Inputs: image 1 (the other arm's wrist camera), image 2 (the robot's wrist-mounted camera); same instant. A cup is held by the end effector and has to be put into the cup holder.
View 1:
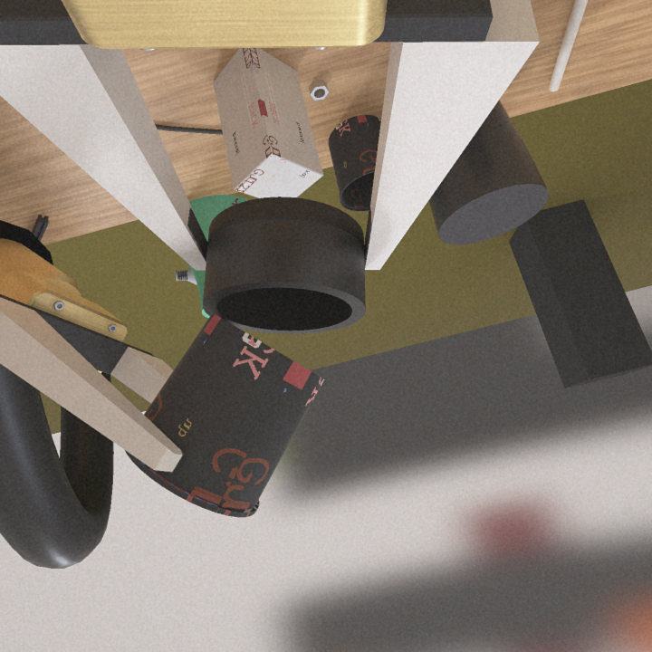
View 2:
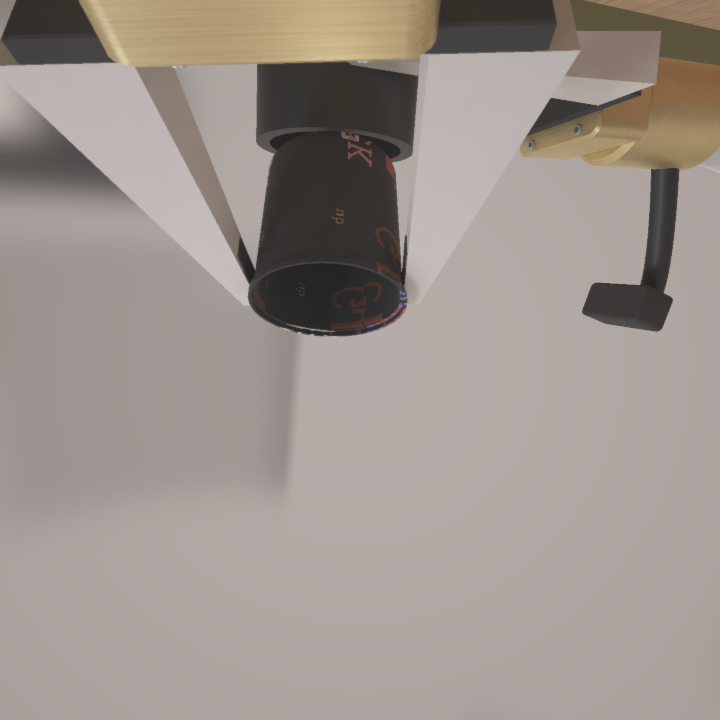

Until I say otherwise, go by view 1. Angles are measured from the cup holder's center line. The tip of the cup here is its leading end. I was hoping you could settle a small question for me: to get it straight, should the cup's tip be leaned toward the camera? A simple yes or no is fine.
No
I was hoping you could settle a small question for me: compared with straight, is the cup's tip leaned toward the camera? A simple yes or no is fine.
Yes
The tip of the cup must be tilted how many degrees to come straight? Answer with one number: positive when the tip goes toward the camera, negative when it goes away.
-13°
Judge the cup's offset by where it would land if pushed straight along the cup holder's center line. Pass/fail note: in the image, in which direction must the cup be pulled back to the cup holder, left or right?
Right
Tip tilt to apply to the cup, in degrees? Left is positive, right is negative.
+29°
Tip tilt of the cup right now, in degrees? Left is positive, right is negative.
-29°
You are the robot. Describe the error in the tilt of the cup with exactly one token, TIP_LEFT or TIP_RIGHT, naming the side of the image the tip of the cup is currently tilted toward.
TIP_RIGHT
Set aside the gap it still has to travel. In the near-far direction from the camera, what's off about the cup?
It's too far from the camera.
